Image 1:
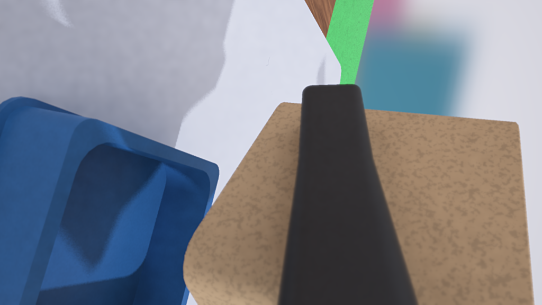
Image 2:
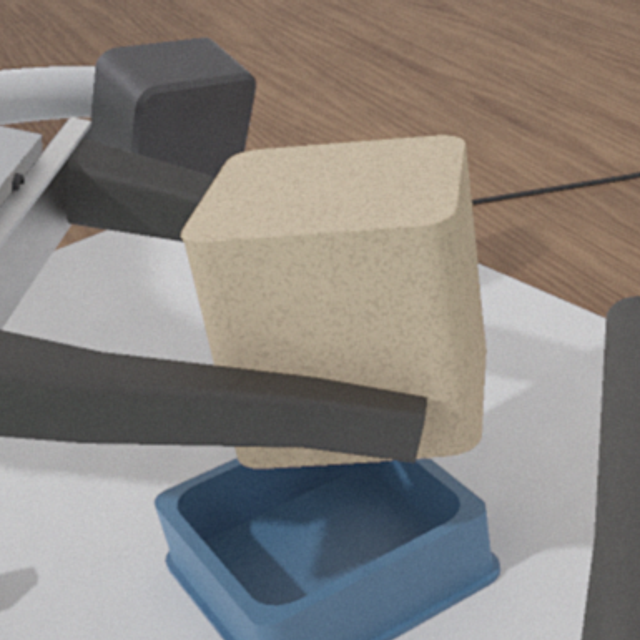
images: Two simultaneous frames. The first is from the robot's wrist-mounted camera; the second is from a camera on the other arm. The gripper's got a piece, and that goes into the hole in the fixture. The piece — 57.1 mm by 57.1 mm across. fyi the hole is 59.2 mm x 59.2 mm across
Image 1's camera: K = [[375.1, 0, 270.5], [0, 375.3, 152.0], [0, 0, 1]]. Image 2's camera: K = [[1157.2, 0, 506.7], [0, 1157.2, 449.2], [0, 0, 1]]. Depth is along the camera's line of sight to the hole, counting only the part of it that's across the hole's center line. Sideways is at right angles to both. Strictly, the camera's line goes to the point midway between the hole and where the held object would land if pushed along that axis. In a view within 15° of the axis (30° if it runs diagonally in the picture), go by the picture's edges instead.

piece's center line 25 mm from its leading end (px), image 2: (353, 307)
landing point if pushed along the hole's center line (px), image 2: (386, 495)
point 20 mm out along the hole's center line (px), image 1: (200, 284)
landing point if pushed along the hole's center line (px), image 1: (173, 209)
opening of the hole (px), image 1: (138, 262)
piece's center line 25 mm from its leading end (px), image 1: (354, 256)
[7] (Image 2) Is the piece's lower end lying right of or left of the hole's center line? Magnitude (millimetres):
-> 18 mm right
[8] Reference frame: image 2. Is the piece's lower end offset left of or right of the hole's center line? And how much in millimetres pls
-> 18 mm right
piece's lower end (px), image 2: (369, 399)
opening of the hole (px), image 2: (316, 503)
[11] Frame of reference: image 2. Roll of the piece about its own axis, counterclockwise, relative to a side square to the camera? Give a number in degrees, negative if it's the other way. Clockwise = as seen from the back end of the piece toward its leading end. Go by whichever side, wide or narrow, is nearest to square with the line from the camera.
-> -11
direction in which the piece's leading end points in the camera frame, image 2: [0.08, 0.84, 0.54]
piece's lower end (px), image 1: (264, 235)
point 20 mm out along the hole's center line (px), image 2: (302, 441)
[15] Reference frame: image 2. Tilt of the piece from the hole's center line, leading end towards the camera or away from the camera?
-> towards
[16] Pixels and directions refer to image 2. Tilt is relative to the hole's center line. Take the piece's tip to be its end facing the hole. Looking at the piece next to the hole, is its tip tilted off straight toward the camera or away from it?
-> Its tip is tilted off toward the camera.
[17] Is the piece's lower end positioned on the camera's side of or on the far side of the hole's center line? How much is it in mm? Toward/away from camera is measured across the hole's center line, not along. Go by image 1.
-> 7 mm to the far side
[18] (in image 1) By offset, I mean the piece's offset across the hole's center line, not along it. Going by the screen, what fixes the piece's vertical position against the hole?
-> Bring it lower
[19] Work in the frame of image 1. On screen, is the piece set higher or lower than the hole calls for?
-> higher
